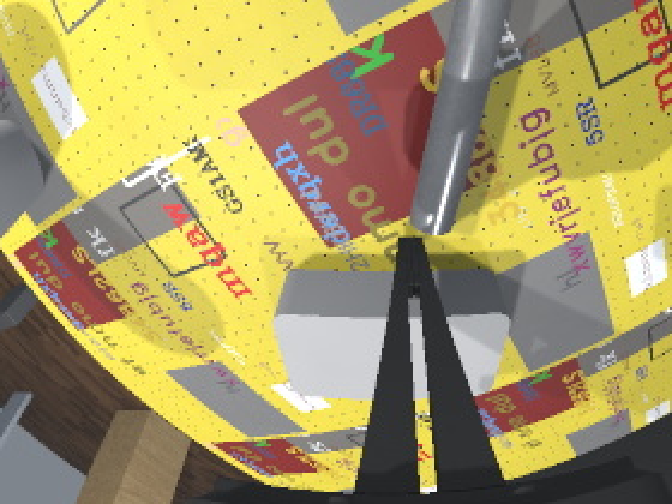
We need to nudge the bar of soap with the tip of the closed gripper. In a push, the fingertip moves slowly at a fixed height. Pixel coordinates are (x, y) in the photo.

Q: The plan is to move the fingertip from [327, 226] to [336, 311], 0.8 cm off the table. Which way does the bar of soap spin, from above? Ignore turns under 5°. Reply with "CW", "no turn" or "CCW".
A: CCW
